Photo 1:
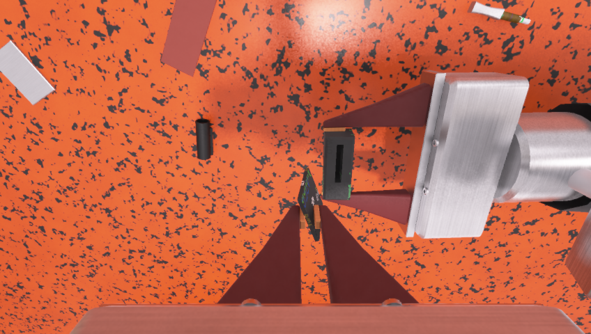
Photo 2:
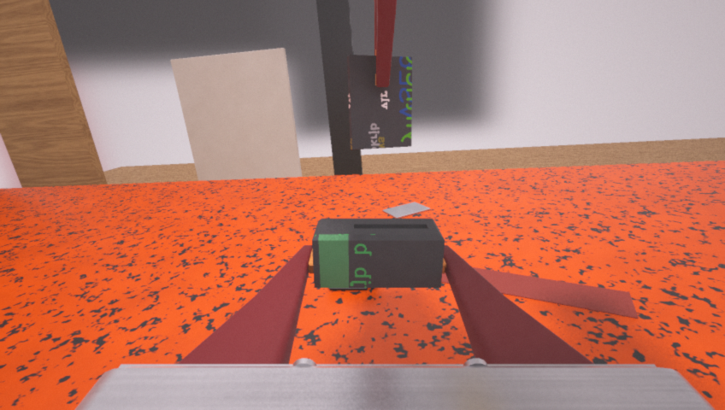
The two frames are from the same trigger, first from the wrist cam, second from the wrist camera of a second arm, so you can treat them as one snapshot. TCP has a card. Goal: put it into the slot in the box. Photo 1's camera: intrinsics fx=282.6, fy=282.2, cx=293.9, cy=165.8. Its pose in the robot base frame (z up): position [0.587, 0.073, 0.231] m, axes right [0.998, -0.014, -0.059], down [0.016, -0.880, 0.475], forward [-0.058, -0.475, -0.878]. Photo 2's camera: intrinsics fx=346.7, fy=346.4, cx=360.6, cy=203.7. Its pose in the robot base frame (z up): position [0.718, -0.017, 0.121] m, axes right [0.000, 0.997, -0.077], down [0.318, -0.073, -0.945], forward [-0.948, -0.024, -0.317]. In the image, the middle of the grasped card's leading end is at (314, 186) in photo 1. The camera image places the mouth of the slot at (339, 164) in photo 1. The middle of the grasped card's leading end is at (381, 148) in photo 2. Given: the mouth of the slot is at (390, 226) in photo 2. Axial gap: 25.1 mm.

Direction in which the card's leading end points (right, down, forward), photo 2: [0.03, 0.97, 0.23]
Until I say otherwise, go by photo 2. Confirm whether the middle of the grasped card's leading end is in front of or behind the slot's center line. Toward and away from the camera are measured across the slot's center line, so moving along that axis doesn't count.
Behind
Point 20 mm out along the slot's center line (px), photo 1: (342, 178)
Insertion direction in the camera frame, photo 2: [0.00, 0.95, 0.32]
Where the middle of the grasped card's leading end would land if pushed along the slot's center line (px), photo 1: (314, 167)
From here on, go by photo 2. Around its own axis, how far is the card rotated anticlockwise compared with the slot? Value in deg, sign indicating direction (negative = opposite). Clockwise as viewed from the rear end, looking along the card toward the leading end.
21
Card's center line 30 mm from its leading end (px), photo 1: (309, 218)
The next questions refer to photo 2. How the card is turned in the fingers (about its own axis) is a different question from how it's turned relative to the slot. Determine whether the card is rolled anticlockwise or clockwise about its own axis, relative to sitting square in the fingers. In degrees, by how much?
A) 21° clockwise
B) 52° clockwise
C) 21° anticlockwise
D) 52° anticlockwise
C
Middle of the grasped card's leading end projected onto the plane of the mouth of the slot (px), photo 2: (380, 211)
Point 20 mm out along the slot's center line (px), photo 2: (392, 170)
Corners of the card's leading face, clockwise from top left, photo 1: (305, 168), (308, 167), (323, 203), (319, 204)
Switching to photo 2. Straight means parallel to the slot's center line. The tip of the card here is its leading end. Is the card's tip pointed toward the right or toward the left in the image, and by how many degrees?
Toward the right, 2°
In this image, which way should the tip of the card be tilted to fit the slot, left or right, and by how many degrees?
Left, 2 degrees
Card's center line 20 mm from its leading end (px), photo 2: (380, 91)
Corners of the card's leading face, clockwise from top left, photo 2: (350, 149), (409, 146), (411, 146), (352, 150)
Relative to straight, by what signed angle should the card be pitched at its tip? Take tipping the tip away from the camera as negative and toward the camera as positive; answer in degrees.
-5°
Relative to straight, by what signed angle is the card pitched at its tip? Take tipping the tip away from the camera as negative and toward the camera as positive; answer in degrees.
+5°
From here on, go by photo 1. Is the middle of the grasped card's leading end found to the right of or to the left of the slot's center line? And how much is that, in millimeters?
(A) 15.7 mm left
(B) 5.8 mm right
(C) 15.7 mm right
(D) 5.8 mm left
A
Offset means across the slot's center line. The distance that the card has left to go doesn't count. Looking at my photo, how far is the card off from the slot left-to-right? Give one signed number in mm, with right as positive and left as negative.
-15.7 mm
